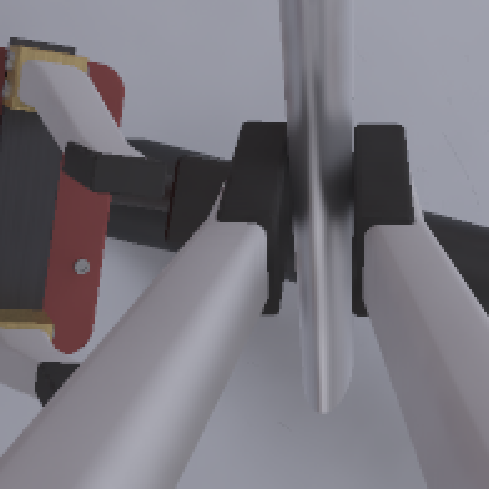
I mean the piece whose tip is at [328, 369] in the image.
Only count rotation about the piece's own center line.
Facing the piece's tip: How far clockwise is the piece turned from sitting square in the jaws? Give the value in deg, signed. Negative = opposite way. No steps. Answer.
-6
